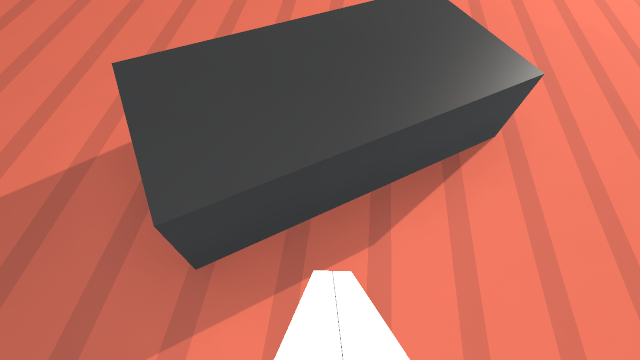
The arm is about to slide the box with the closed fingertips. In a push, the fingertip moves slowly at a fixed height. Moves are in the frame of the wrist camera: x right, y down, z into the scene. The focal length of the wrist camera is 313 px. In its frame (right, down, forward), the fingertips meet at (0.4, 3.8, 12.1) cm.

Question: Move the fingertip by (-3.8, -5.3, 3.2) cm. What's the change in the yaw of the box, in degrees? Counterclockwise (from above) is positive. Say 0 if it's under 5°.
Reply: -17

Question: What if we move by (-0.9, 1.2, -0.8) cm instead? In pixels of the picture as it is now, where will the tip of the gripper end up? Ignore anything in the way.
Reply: (306, 318)

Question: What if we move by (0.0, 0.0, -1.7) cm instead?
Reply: (333, 293)

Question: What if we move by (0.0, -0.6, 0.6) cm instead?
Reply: (331, 258)
